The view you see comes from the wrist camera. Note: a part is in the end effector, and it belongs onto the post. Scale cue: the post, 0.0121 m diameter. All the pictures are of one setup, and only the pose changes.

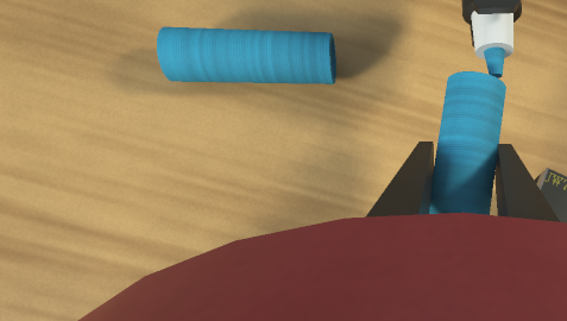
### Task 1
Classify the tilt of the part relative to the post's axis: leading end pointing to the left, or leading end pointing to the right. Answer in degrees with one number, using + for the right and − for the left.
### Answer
11
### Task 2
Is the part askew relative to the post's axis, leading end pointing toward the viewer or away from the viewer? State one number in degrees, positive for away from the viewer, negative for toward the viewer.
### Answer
2
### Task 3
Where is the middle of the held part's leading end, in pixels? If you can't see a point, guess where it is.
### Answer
[476, 84]

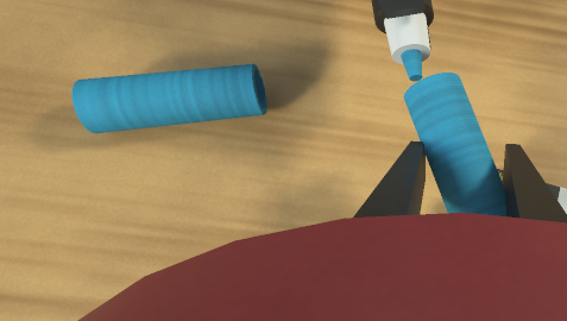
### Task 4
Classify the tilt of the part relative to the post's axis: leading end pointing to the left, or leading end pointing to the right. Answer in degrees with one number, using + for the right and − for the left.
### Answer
-10
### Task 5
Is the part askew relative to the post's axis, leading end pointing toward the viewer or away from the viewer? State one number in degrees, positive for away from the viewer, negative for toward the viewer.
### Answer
-4
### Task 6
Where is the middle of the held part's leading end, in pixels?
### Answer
[431, 87]

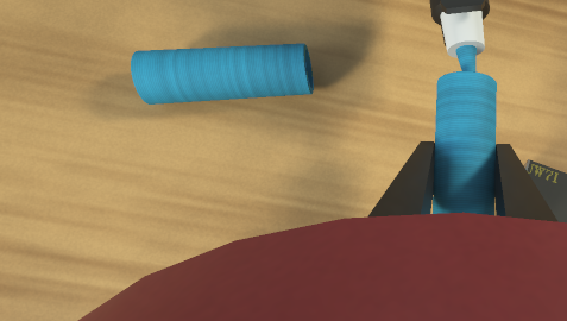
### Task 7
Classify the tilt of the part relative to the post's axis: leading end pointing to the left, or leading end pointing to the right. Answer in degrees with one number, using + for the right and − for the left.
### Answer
9
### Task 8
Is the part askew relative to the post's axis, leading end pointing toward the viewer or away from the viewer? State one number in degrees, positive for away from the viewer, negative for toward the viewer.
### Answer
1
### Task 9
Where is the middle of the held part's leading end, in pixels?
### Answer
[466, 82]
